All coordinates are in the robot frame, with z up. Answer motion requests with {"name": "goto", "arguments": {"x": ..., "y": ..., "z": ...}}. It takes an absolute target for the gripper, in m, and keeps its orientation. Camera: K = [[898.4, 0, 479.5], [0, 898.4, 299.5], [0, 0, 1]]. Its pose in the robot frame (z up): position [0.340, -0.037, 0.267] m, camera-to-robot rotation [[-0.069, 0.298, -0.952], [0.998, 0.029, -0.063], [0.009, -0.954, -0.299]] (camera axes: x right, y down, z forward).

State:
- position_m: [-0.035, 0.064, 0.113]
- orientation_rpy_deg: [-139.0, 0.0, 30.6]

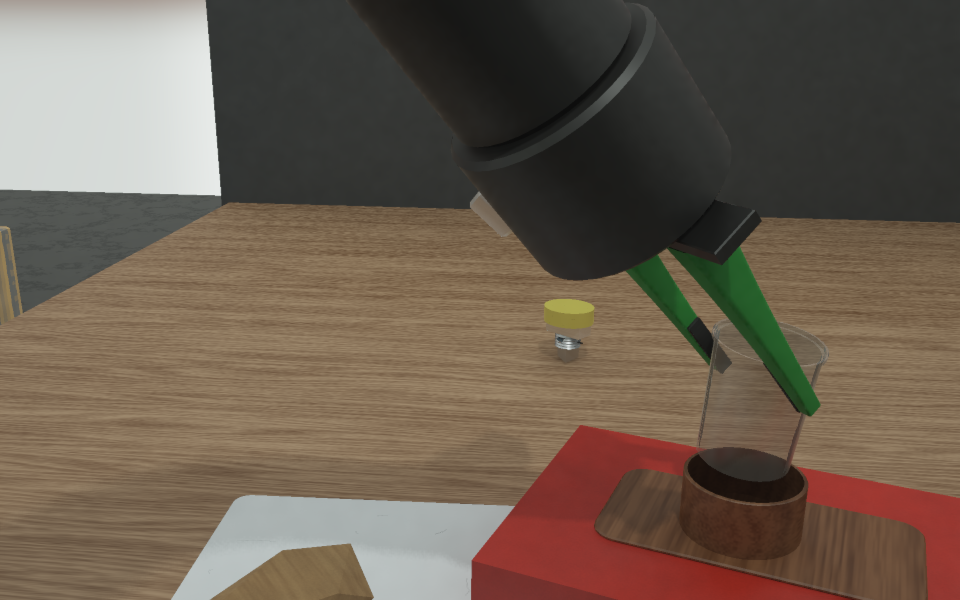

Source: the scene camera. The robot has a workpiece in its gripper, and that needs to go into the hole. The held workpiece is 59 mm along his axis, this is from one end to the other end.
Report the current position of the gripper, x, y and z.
[-0.035, 0.064, 0.113]
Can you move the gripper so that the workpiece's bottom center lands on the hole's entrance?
{"name": "goto", "arguments": {"x": -0.022, "y": 0.063, "z": 0.110}}
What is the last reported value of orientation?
[-139.0, 0.0, 30.6]
